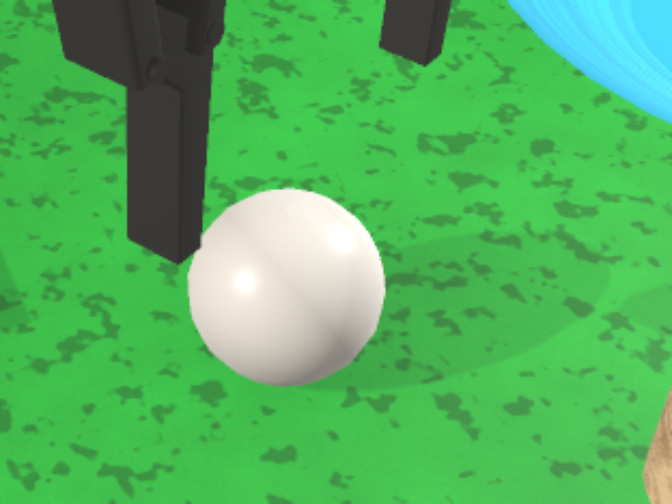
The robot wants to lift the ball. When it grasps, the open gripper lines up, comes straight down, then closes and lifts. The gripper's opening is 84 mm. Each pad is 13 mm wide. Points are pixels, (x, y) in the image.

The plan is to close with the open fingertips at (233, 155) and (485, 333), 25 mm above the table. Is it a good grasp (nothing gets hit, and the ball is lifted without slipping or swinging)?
No
